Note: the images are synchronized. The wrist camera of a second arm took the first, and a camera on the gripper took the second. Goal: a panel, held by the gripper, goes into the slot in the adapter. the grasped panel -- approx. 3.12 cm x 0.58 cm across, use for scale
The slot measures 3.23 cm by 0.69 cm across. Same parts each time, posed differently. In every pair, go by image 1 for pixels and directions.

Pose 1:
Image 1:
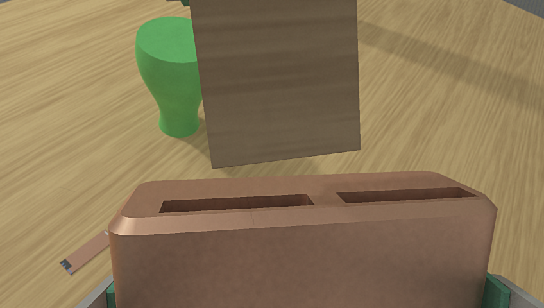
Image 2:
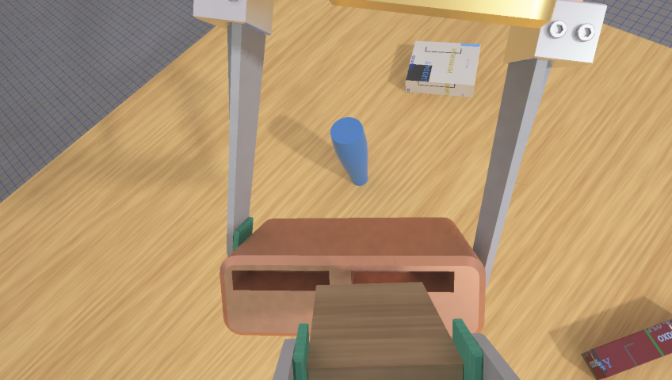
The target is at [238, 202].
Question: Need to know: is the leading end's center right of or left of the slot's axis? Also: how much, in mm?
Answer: Right, 10 mm
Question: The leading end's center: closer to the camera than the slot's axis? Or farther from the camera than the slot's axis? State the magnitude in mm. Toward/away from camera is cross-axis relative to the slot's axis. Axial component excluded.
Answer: Farther, 1 mm
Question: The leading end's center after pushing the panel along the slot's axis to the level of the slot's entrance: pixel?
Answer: [284, 201]
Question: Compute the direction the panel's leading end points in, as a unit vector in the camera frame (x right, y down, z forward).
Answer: [0.09, 0.97, 0.25]

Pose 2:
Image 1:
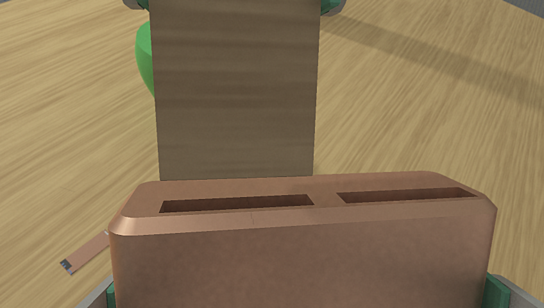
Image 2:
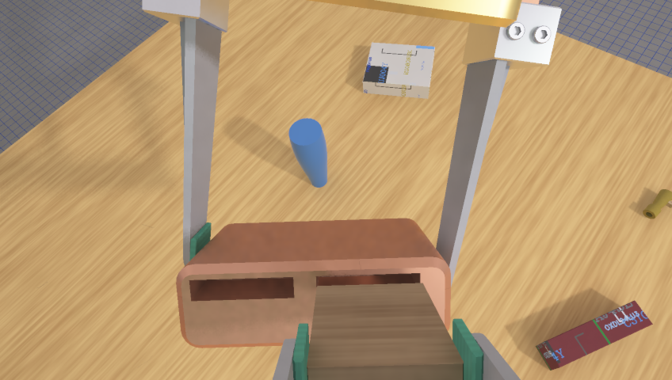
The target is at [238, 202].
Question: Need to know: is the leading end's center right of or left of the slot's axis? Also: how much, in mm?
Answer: 0 mm
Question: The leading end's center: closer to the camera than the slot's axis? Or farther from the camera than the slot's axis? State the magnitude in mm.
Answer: 0 mm
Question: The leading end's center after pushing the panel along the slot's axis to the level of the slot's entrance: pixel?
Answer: [238, 202]
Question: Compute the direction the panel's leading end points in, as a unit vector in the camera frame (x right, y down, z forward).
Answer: [-0.02, 0.97, 0.24]

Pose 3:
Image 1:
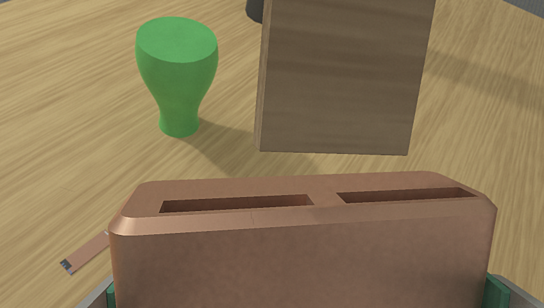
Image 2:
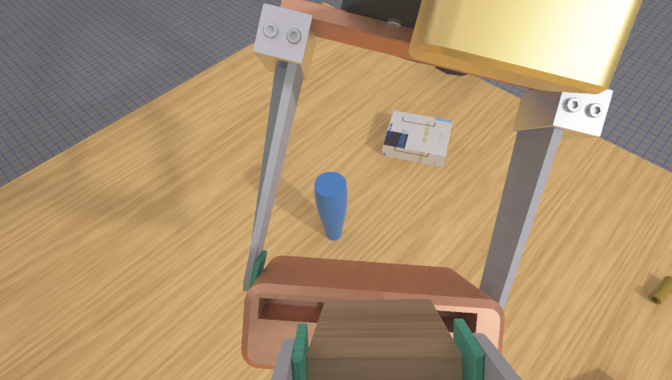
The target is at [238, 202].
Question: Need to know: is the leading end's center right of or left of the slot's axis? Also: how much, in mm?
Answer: Right, 19 mm
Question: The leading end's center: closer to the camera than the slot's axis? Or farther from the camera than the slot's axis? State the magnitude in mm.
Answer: Closer, 2 mm
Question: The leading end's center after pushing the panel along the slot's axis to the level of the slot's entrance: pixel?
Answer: [328, 209]
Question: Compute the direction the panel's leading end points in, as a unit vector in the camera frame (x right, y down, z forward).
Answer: [-0.09, 0.97, 0.22]

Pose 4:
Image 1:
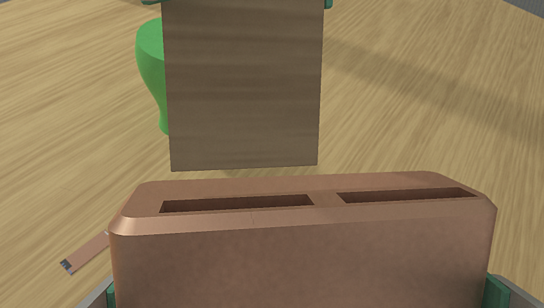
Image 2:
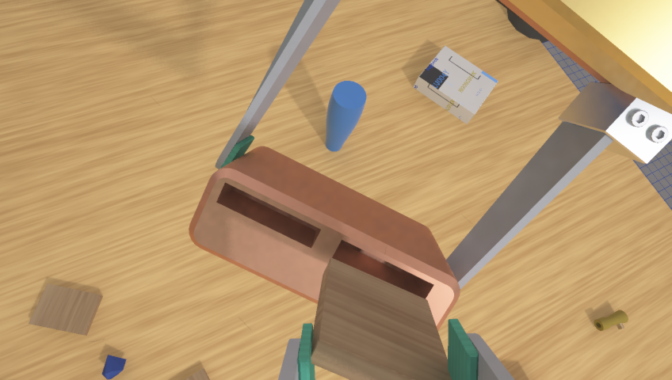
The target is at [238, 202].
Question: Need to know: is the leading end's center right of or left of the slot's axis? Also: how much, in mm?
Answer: Right, 2 mm
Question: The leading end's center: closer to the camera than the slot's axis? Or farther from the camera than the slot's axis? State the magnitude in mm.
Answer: Farther, 3 mm
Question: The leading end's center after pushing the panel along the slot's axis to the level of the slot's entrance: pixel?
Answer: [245, 198]
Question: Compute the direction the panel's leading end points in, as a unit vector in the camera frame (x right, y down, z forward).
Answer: [-0.01, 0.97, 0.23]

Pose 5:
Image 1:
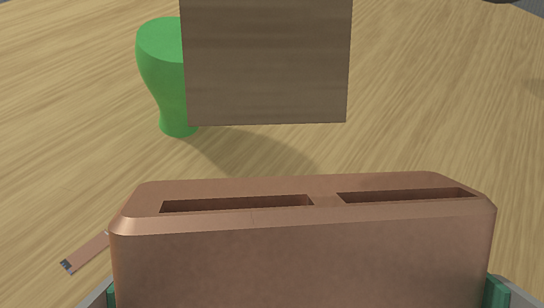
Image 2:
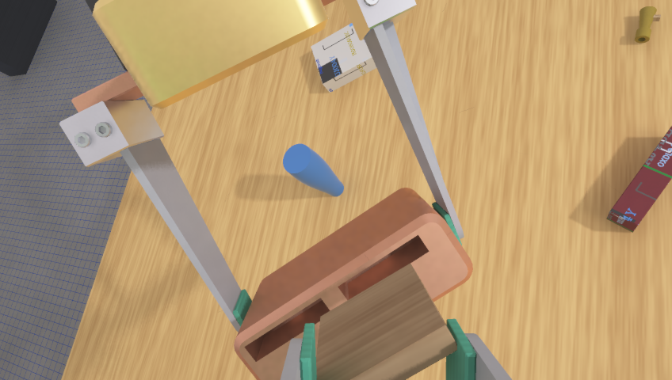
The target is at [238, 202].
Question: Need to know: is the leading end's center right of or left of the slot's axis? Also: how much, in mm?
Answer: Right, 6 mm
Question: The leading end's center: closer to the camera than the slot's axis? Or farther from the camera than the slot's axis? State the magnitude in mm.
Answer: Closer, 1 mm
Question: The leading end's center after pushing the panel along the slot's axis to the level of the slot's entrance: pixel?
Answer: [266, 203]
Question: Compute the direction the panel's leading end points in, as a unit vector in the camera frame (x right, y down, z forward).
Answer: [0.00, 0.96, 0.28]
